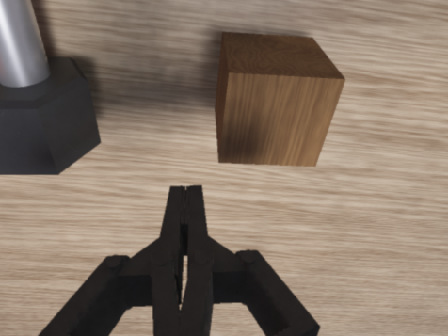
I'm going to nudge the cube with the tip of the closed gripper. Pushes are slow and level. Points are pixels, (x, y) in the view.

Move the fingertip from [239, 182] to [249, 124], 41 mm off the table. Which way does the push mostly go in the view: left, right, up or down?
up

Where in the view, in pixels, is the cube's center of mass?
[267, 97]

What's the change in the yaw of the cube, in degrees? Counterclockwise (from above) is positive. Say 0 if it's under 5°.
-12
